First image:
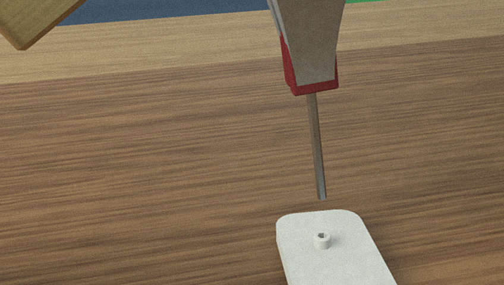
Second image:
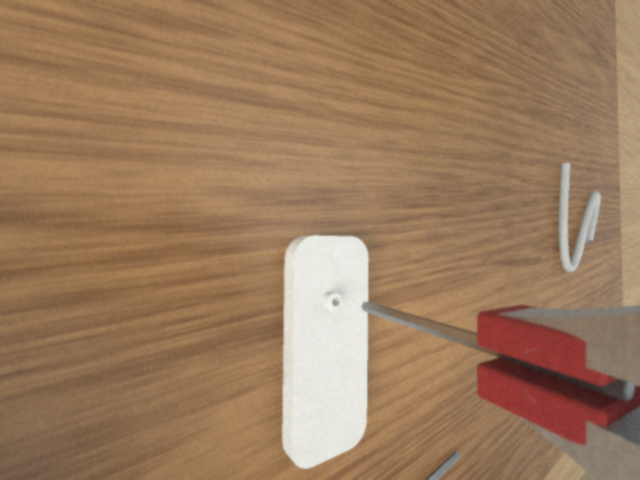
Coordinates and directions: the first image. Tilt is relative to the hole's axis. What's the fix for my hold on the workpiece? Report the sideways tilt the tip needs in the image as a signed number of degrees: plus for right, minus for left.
-6°

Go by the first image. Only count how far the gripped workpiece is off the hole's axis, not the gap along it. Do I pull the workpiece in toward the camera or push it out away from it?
Pull it in toward the camera, 1.1 mm.

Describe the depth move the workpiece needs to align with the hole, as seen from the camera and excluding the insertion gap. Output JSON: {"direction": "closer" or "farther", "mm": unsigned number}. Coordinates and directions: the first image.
{"direction": "closer", "mm": 1.1}

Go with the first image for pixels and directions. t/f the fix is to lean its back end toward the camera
false

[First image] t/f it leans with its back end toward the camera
true

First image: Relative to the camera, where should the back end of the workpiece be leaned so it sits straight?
Away from the camera
